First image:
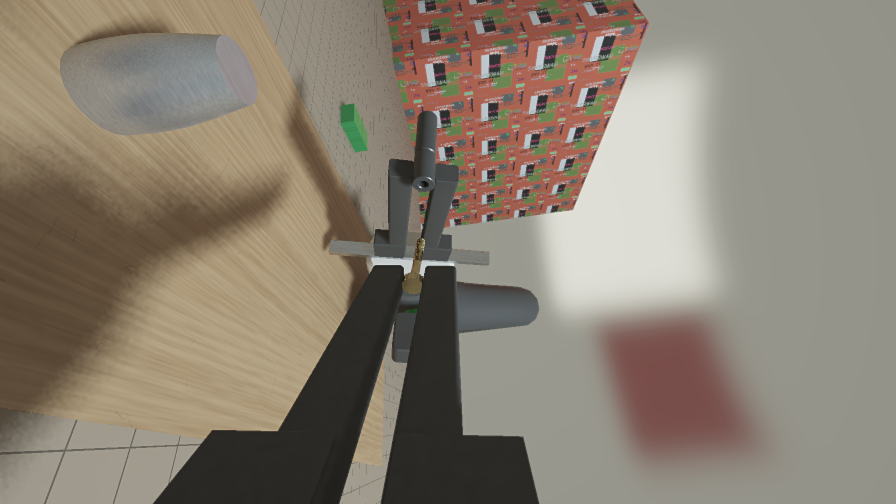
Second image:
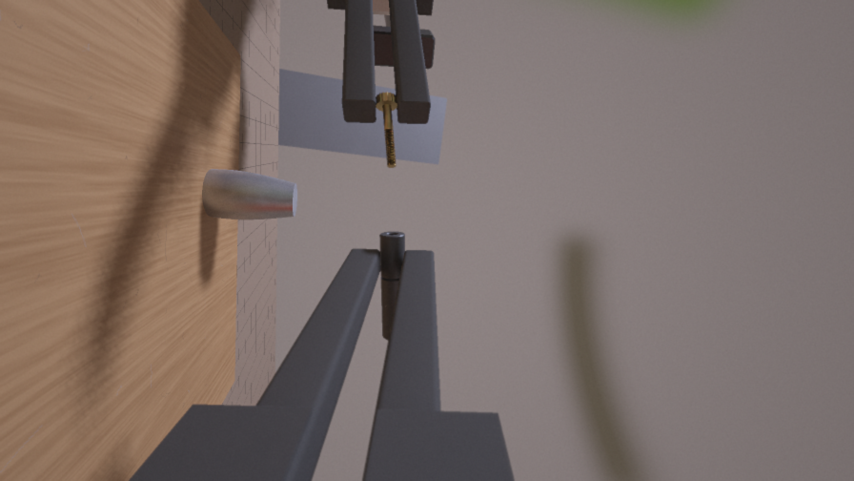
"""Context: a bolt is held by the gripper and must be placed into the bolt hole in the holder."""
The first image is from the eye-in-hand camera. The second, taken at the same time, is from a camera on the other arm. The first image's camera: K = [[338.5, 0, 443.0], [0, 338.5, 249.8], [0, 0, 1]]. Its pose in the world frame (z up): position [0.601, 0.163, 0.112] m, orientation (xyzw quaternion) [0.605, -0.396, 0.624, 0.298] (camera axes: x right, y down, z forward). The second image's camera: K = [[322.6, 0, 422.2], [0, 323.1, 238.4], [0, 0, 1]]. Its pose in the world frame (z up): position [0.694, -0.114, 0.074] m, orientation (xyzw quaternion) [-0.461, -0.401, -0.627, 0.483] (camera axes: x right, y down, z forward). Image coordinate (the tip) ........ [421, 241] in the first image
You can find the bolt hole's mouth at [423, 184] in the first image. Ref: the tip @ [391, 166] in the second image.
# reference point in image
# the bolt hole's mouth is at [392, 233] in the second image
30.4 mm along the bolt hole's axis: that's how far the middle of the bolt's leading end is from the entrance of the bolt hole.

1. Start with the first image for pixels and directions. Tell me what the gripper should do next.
Tilt the bolt's rear end 5° right and 19° away from the camera, pivoting on its tip. Shift the bolt 0.6 mm left and 6.4 mm towards the camera. Then guide it straight in.
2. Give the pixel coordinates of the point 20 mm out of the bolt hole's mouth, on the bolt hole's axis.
[421, 216]
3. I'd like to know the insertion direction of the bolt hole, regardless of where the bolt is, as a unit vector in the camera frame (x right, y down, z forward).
[0.02, -0.86, 0.51]
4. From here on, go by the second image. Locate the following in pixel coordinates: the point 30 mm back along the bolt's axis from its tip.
[386, 99]
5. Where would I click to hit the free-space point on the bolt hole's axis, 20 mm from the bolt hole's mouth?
[391, 190]
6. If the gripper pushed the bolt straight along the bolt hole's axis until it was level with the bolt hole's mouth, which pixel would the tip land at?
[393, 236]
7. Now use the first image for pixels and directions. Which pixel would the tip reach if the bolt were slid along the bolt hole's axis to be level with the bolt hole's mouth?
[424, 192]
